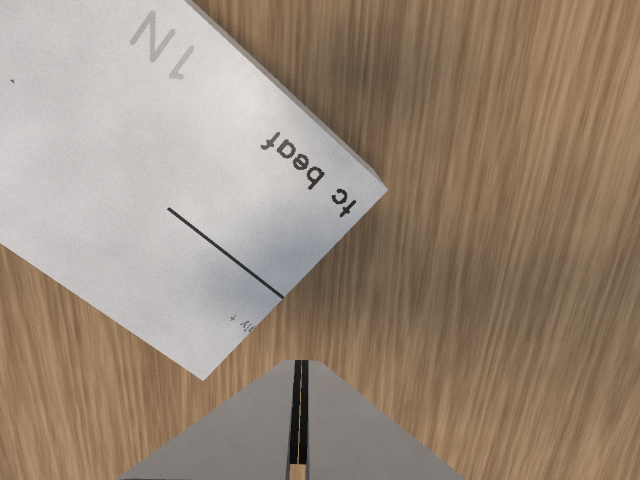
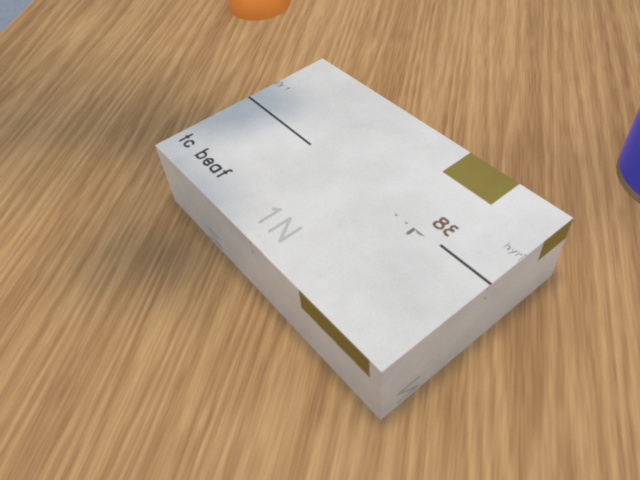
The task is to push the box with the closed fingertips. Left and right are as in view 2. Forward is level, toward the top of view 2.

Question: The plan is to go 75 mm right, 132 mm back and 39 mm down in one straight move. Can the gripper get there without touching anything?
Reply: Yes.
